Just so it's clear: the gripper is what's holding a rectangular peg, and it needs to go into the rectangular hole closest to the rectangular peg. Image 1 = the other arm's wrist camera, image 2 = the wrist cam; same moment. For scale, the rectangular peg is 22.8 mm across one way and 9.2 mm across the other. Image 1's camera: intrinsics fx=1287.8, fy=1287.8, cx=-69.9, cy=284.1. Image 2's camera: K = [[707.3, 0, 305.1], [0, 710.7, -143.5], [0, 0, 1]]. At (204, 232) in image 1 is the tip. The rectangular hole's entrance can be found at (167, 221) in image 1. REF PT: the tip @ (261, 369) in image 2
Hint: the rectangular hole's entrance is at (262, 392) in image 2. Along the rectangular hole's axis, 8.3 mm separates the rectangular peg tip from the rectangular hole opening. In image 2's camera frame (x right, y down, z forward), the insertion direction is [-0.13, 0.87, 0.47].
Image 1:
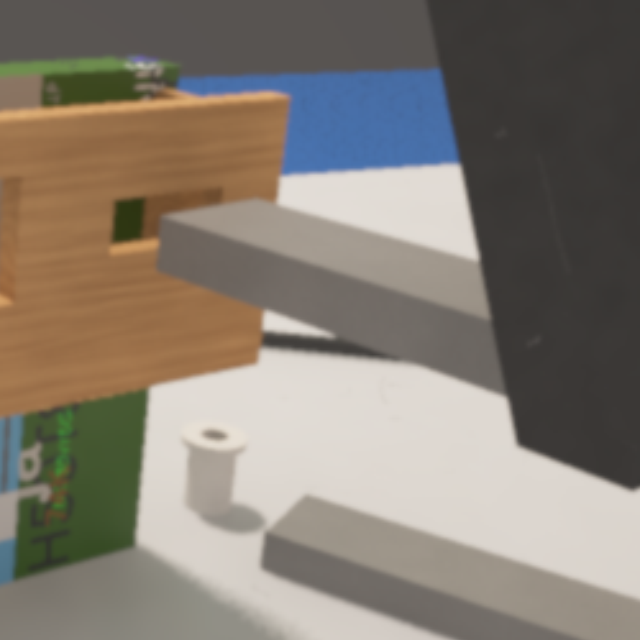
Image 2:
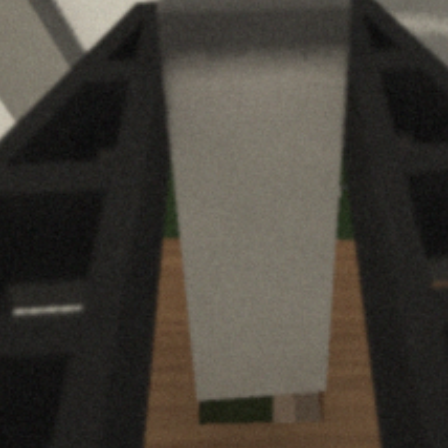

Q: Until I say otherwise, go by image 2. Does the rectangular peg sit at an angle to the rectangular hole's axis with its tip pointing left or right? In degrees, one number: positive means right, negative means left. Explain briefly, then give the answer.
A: Tip at (261, 369)
50 mm back along its center line: (258, 192)
If it were straight, that would be at (296, 192)
The difference has a component of 36.8 px left
At about 6.65 px/mm, that's 36.8 / 6.65 = 5.5 mm
Its rear end leans asin(5.5 / 50) = 6° that way, so its tip points right
So: 6
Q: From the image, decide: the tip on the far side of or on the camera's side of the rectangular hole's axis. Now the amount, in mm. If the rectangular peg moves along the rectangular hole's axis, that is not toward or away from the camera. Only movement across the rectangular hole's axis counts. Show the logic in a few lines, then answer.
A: Image 2: tip at (261, 369), rectangular hole at (262, 392)
Image 1: tip at (204, 232), rectangular hole at (167, 221)
Let g be the gap along the axis, d the offset away from image 2's camera, and s the offset to the right in image 2
s ≈ -1.0 mm
In image 2 it looks 3.3 mm out along the axis: 0.42 g + 0.91 d + 0.01 s = 3.3
In image 1 it looks 6.3 mm out along the axis: 0.68 g + 0.1 d - 0.73 s = 6.3
Solving: g = 8.2 mm, d = -0.2 mm
So: 0.2 mm to the camera's side
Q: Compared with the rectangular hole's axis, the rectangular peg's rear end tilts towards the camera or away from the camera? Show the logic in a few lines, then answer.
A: If it were straight, the rectangular peg would be seen about 26° from end-on
It's seen about 25° from end-on
Its rear end leans 26 - 25 = 1° towards the camera, so its tip points away from the camera
So: towards
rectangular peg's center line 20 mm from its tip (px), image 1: (301, 263)
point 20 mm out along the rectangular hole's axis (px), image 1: (248, 252)
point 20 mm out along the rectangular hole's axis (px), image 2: (273, 333)
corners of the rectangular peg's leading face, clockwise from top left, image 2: (204, 350), (317, 342), (321, 388), (201, 397)
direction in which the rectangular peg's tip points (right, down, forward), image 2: [-0.02, 0.88, 0.48]
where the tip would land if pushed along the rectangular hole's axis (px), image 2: (256, 392)
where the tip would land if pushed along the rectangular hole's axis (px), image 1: (172, 220)
